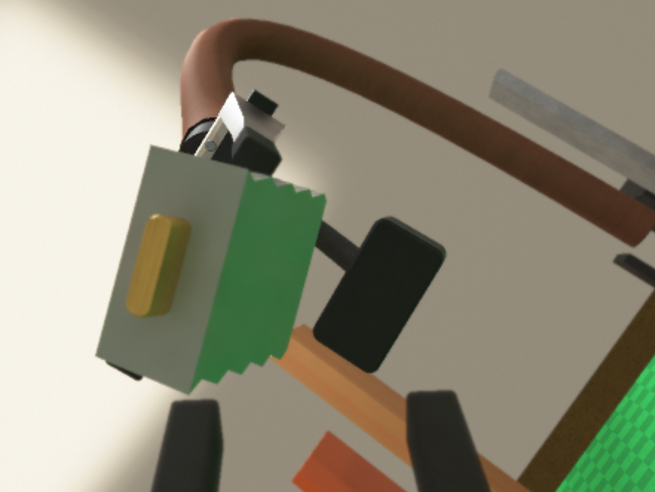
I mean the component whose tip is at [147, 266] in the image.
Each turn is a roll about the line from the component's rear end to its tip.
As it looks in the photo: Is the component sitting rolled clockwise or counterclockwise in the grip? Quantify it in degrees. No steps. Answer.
19° counterclockwise

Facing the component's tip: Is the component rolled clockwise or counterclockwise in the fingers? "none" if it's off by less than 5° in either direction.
counterclockwise

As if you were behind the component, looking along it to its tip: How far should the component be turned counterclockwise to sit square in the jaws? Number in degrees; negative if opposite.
+19
